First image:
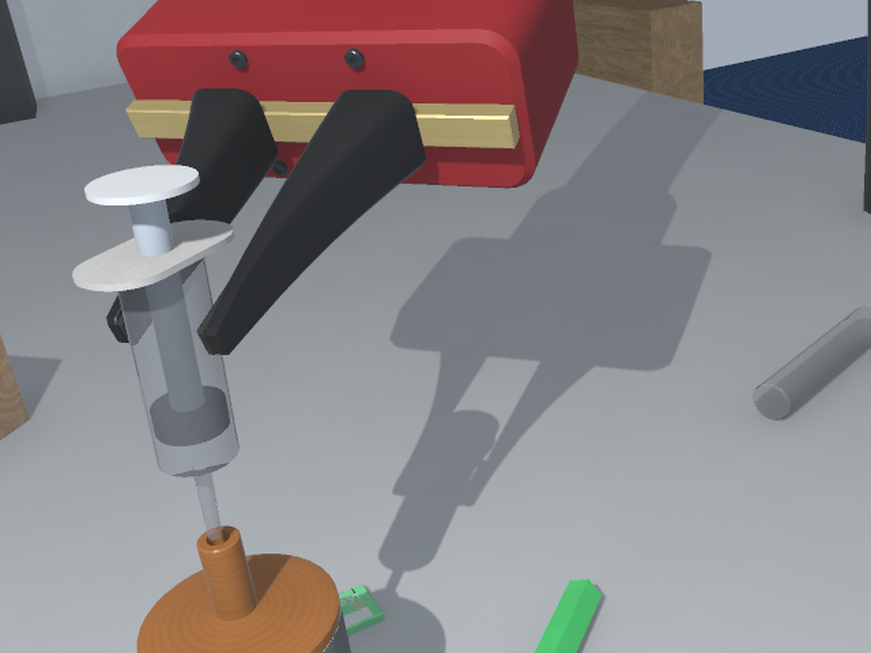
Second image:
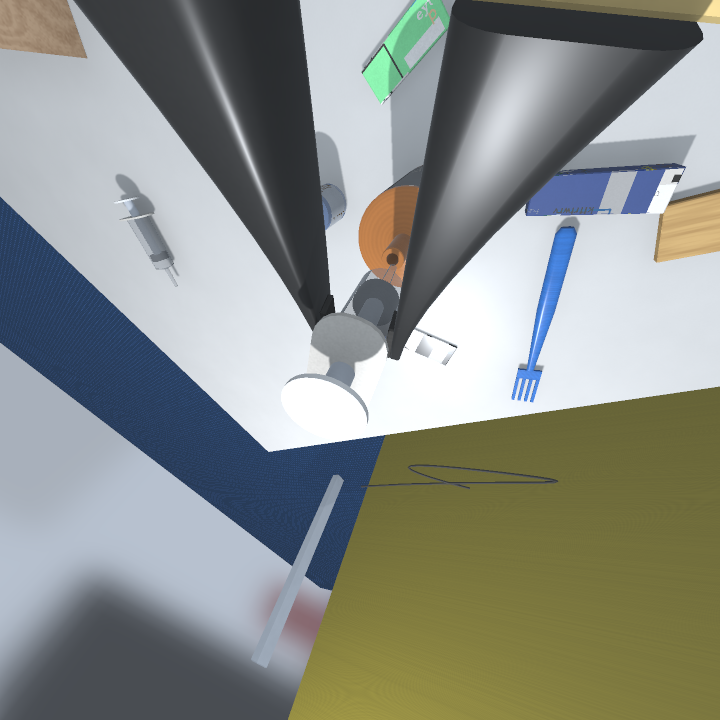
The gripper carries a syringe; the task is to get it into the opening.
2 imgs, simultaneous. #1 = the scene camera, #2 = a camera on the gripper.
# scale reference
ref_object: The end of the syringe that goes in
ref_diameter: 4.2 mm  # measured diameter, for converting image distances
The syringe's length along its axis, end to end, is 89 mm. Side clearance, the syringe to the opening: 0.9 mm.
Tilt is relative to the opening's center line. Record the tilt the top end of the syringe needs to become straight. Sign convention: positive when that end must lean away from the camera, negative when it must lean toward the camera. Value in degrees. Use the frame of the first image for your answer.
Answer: 2°

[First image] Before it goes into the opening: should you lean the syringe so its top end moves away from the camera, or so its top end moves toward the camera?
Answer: away

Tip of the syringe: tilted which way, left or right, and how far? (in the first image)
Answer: 3° to the left

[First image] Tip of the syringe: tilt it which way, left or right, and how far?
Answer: 3° to the right

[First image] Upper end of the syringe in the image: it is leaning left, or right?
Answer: right

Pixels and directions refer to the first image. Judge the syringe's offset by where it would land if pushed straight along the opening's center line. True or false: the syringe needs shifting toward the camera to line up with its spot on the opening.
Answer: False

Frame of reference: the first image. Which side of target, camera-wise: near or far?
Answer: Near.
